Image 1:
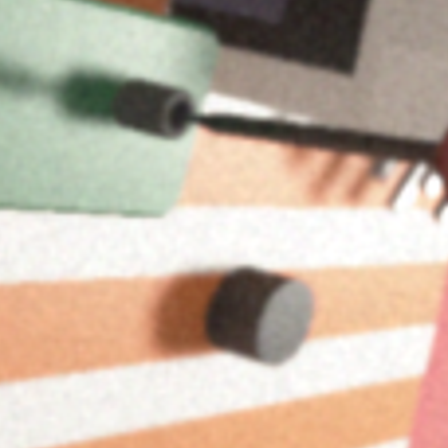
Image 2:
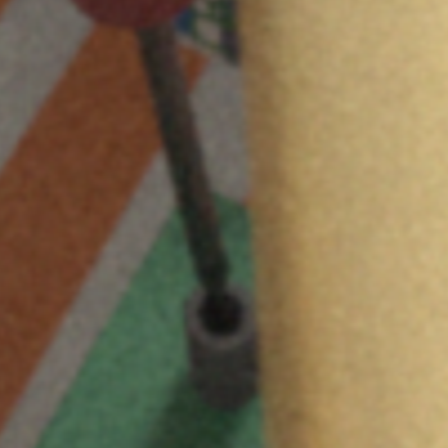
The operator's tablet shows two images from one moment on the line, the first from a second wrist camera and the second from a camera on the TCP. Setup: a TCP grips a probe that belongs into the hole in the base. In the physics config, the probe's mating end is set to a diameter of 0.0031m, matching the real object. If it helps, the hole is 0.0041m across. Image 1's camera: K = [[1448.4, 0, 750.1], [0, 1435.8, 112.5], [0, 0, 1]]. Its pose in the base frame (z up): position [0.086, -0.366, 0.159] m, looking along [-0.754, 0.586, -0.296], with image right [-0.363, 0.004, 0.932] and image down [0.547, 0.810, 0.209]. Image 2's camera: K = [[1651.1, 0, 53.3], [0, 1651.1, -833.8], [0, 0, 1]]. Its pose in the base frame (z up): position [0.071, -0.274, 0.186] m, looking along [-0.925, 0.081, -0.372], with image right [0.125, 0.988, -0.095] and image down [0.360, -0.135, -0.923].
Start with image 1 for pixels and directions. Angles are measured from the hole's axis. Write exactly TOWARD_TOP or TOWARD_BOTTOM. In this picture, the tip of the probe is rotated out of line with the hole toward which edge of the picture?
TOWARD_BOTTOM
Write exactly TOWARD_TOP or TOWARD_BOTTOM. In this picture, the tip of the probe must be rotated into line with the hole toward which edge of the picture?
TOWARD_TOP
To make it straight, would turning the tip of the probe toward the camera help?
Yes
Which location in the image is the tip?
(186, 118)
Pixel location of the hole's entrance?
(179, 115)
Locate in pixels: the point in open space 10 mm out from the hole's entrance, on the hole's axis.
(246, 132)
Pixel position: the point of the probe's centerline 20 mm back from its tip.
(322, 138)
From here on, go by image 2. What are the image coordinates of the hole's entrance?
(221, 313)
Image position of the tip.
(220, 306)
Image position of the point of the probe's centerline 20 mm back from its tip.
(181, 143)
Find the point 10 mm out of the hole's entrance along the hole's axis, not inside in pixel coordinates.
(214, 234)
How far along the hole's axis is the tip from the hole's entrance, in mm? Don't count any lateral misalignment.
1.2 mm
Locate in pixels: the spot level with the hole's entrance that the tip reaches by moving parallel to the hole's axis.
(221, 316)
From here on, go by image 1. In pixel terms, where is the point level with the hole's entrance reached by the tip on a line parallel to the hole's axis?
(178, 116)
